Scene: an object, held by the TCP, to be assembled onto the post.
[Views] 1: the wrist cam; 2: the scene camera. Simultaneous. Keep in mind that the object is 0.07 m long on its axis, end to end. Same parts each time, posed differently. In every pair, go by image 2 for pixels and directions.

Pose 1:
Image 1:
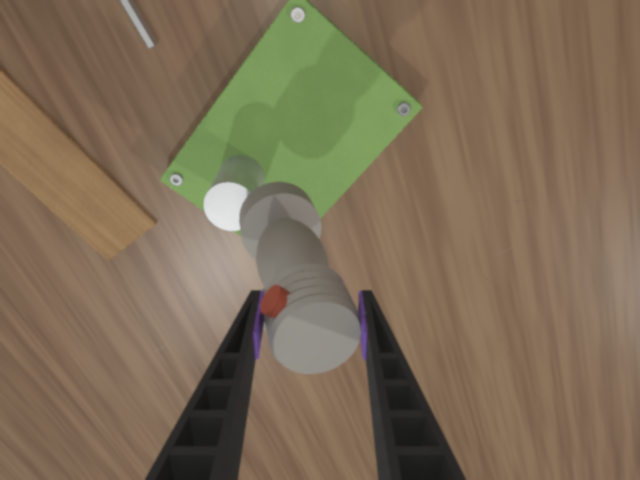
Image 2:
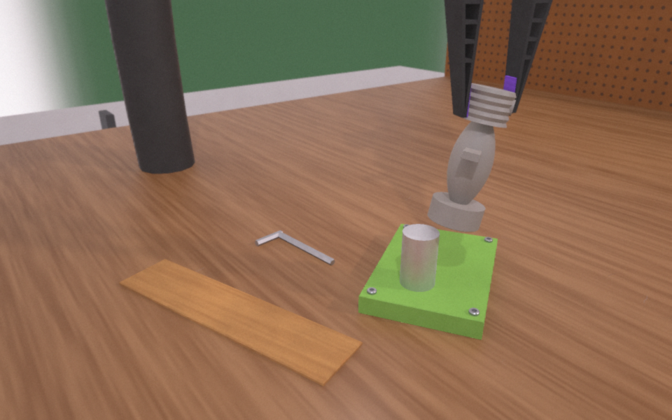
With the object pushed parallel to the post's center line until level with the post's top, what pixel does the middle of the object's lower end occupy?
[452, 228]

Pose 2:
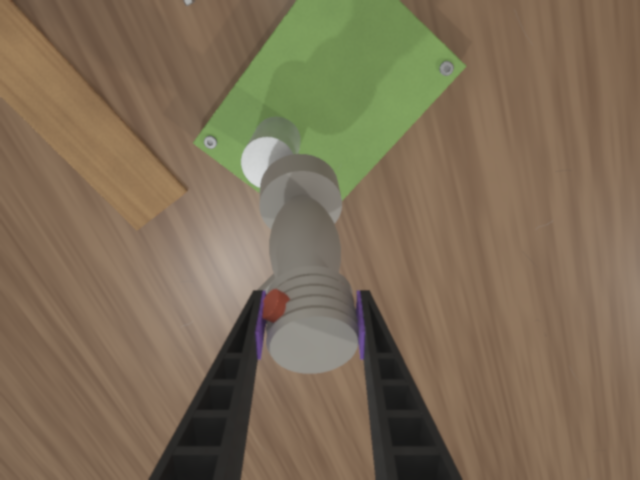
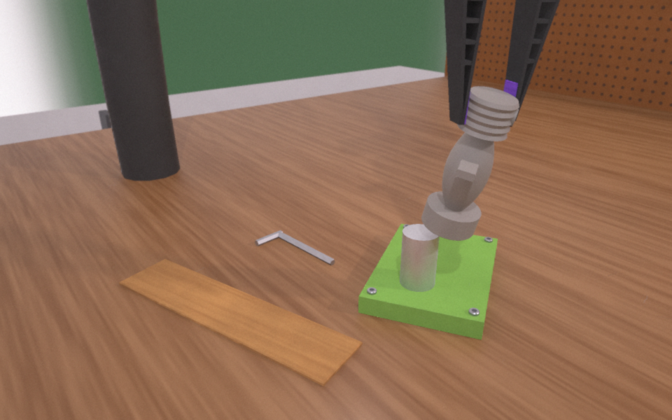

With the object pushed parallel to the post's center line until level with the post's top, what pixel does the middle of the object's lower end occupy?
[446, 234]

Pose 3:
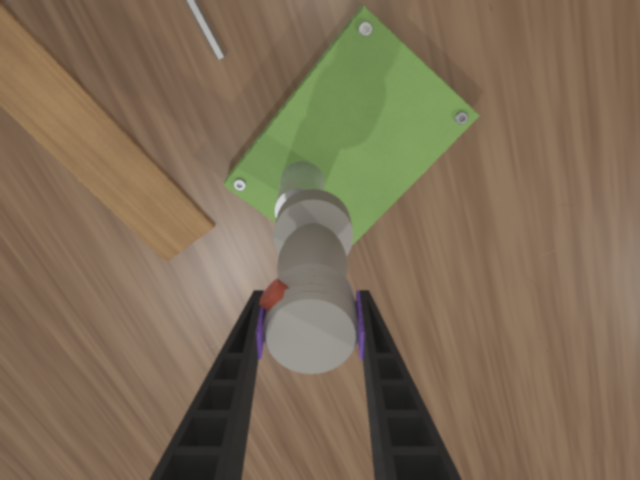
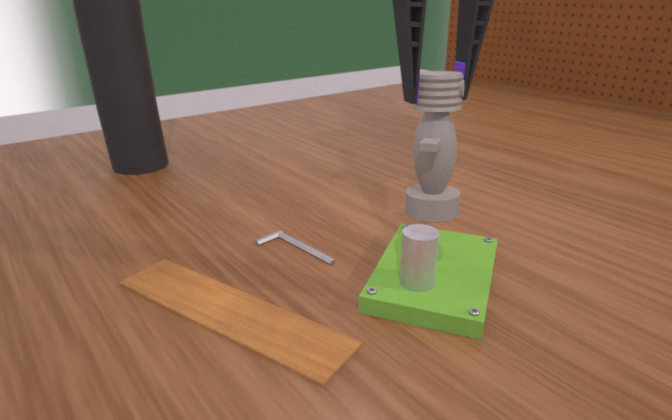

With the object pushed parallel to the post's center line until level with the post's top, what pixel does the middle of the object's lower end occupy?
[430, 230]
